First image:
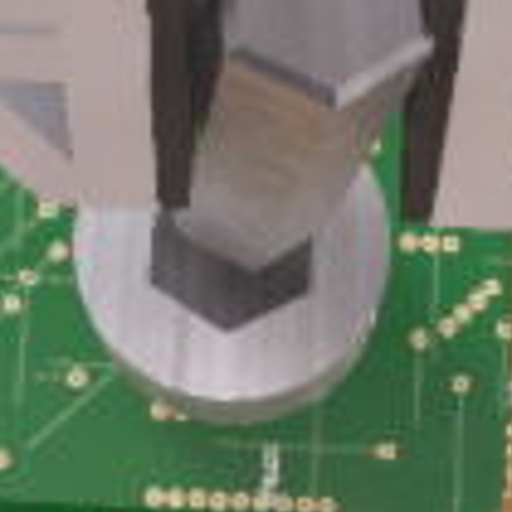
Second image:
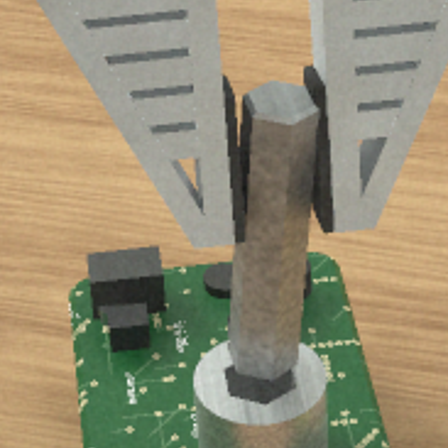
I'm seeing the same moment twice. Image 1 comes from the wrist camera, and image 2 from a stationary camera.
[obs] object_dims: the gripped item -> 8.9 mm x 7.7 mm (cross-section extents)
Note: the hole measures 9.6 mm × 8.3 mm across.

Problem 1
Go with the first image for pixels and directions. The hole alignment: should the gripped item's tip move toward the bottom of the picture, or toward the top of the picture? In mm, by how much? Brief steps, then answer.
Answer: Lower end at [248, 189], hole at [232, 242]
Gap along the axis ≈ 0.5 mm
Pushed straight in, it lands at [248, 191]
Its miss has a component of 50.9 px toward the top of the picture
Scale that way ≈ 18.86 px/mm
Offset = 50.9 / 18.86 = 2.7 mm
Answer: down, 2.7 mm
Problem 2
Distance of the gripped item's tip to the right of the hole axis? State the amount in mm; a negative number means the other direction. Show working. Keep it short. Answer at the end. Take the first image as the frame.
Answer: Lower end at [248, 189], hole at [232, 242]
Gap along the axis ≈ 0.5 mm
Pushed straight in, it lands at [248, 191]
Its miss has a component of 16.3 px to the right
Scale that way ≈ 19.33 px/mm
Offset = 16.3 / 19.33 = 0.8 mm
Answer: +0.8
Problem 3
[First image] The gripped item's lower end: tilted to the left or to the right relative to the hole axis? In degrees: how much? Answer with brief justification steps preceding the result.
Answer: Lower end at [248, 189]
30 mm back along its center line: [303, 48]
If it were straight, that would be at [242, 38]
The difference has a component of 61.6 px to the right
At about 25.15 px/mm, that's 61.6 / 25.15 = 2.4 mm
Its tail end leans asin(2.4 / 30) = 5° that way, so its lower end points to the left
Answer: left, 5°
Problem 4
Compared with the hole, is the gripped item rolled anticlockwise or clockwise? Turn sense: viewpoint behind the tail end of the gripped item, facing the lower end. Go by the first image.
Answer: anticlockwise
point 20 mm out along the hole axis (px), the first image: [225, 159]
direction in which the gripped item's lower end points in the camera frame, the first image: [-0.08, 0.26, 0.96]
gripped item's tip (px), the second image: [262, 360]
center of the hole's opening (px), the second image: [260, 378]
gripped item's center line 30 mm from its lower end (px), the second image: [276, 163]
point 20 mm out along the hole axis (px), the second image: [254, 251]
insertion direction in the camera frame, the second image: [0.05, 0.79, 0.61]
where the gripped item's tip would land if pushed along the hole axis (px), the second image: [262, 362]
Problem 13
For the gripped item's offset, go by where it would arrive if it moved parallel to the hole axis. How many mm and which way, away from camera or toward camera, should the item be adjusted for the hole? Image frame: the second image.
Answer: 2.8 mm toward the camera.
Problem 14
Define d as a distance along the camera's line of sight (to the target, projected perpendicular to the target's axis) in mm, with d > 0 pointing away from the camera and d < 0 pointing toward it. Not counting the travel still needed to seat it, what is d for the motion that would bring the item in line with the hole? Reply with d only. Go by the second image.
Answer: -2.8
